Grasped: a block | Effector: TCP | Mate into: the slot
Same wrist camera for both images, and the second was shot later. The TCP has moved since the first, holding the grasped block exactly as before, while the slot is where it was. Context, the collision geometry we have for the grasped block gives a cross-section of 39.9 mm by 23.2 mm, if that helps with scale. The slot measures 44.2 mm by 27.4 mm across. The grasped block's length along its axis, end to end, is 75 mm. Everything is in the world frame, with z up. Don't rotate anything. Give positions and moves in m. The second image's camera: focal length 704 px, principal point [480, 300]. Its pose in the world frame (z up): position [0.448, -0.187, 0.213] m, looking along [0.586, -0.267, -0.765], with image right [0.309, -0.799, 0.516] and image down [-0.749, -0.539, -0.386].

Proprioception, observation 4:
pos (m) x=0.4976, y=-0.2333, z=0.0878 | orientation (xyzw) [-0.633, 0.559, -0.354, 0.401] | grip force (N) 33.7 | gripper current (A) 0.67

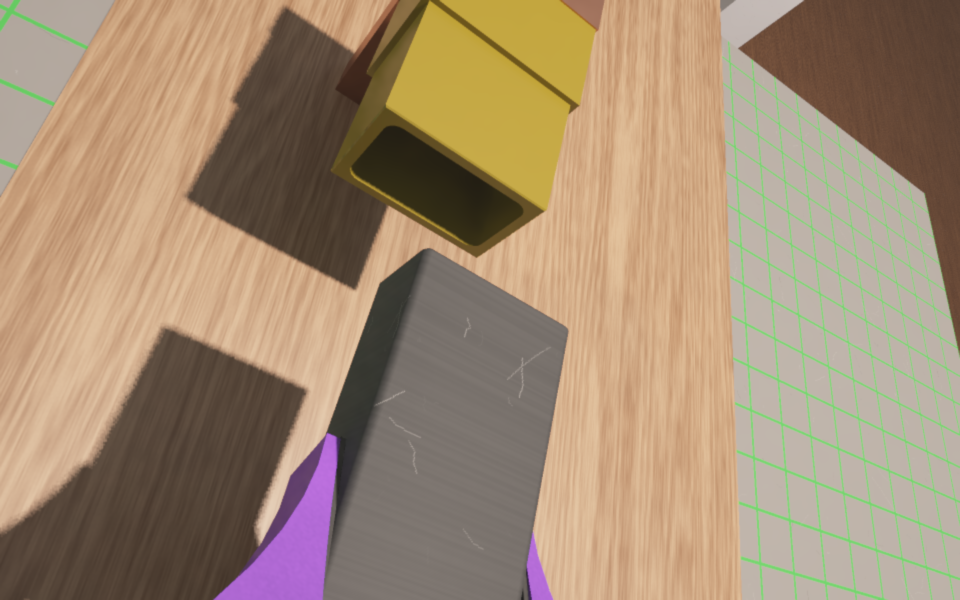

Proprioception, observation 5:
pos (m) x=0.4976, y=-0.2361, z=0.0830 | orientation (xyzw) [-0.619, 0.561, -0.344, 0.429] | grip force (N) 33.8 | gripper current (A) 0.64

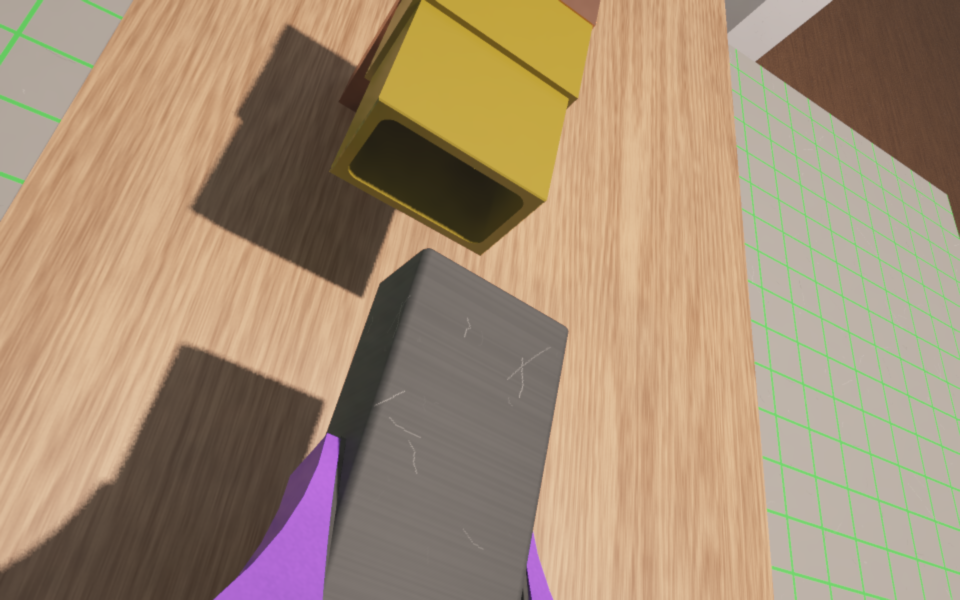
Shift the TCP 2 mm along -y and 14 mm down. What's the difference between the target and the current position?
x=0.0000, y=-0.0020, z=-0.0140
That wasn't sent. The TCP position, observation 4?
x=0.4976, y=-0.2333, z=0.0878
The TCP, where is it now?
x=0.4976, y=-0.2361, z=0.0830
